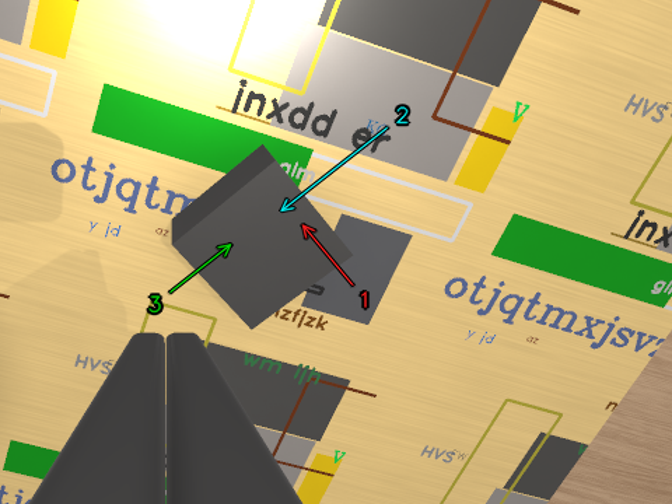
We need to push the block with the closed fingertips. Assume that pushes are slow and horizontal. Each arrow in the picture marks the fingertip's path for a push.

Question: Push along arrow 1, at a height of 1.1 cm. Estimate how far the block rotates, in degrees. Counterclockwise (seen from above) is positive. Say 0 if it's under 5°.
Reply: 22
